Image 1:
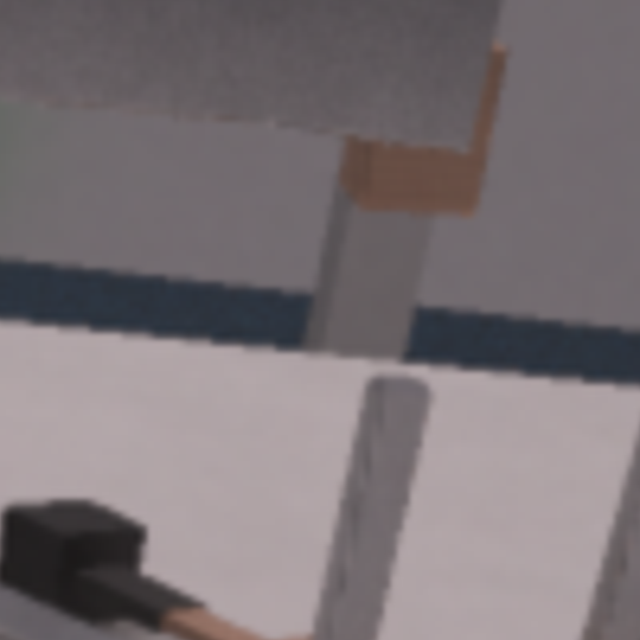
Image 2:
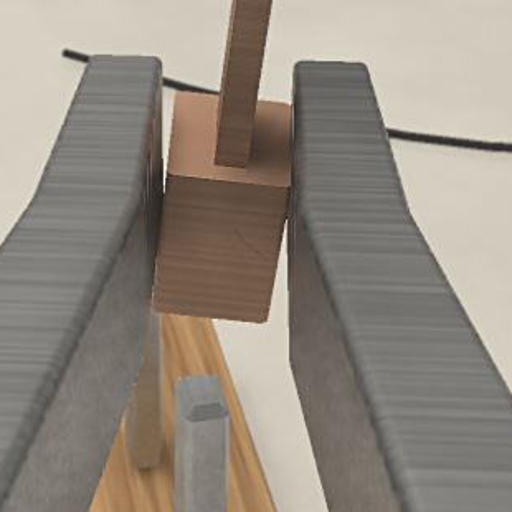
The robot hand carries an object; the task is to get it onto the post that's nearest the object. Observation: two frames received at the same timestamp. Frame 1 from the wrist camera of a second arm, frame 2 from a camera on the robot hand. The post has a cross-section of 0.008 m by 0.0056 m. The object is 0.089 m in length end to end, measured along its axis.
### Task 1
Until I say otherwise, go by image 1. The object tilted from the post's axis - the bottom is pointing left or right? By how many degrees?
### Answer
Right, 2 degrees
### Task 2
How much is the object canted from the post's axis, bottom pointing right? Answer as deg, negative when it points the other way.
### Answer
2
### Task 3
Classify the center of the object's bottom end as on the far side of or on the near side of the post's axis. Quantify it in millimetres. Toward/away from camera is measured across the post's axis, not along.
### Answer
Near side, 2.5 mm
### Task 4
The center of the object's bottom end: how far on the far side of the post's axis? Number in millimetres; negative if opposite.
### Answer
-2.5
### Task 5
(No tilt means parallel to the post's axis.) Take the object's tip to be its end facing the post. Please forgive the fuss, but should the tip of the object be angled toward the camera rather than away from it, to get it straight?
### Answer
Yes
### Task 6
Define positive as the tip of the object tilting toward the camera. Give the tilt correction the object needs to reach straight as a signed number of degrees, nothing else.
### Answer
7
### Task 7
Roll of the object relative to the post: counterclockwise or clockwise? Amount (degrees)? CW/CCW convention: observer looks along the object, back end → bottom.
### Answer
Clockwise, 14 degrees
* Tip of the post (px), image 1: (401, 378)
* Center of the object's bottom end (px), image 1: (406, 200)
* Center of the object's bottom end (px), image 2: (211, 273)
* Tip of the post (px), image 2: (201, 389)
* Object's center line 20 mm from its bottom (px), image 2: (233, 126)
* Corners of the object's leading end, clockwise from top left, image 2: (160, 224), (268, 236), (267, 326), (150, 313)
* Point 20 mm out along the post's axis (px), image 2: (203, 256)
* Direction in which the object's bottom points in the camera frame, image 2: [-0.11, 0.81, 0.58]
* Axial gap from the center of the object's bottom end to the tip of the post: 21.3 mm
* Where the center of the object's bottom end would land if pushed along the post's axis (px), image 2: (209, 417)
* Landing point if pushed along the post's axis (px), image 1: (368, 375)
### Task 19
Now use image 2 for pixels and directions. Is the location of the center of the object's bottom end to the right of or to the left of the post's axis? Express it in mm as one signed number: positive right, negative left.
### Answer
1.0
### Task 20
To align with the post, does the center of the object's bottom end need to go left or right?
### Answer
Left
